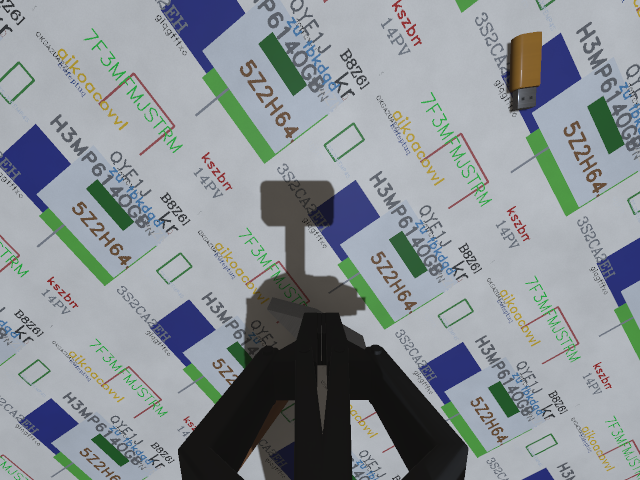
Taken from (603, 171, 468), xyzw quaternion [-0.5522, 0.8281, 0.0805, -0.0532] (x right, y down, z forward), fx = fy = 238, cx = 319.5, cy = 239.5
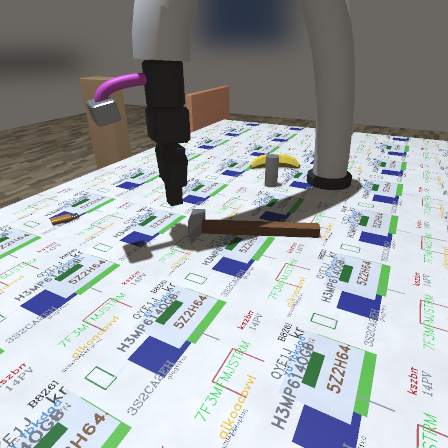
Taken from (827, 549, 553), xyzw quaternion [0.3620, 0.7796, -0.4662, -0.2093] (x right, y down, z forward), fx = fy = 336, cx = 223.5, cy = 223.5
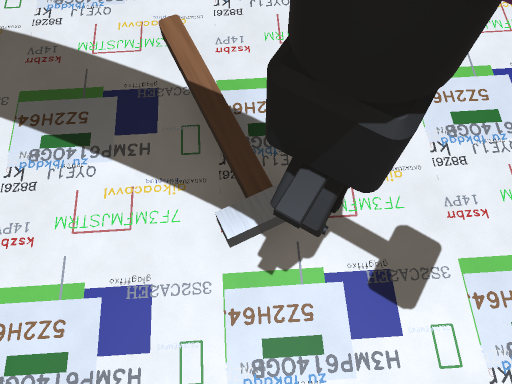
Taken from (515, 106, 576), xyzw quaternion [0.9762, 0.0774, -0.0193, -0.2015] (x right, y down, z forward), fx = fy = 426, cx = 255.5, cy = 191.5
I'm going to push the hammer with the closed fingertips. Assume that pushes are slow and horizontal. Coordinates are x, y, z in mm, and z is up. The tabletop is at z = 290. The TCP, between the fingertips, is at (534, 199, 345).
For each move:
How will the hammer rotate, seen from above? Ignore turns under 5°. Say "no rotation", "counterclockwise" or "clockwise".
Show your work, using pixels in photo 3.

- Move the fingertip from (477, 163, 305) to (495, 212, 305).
Center of mass: (257, 195)
Path: (213, 270) to (253, 204)
Looking along the push, its line passes 2 mm right of the center of mass.
That leaves almost no lever to turn it.
Answer: no rotation
